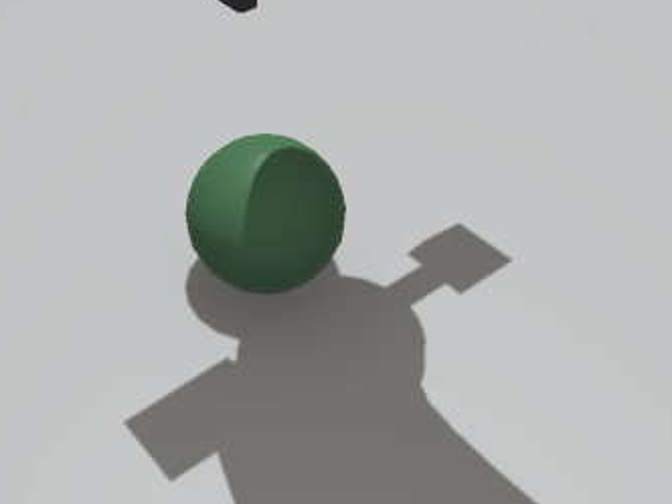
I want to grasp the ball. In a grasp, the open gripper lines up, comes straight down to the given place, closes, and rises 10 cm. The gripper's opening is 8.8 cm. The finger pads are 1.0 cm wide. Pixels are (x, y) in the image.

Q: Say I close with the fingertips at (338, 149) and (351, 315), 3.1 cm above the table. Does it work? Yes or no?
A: No
